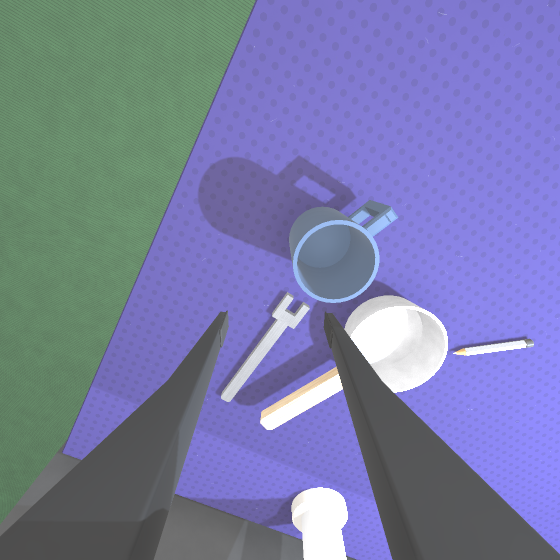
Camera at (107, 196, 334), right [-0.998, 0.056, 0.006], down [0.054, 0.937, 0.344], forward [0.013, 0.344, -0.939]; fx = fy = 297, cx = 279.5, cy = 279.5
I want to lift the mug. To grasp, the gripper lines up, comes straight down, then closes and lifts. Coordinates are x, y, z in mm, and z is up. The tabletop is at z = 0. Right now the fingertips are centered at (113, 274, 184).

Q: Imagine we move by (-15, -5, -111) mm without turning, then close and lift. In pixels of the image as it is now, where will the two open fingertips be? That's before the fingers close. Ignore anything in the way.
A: (263, 255) and (322, 256)

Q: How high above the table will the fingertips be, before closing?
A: 73 mm

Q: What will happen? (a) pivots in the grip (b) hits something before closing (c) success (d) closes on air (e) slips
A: c
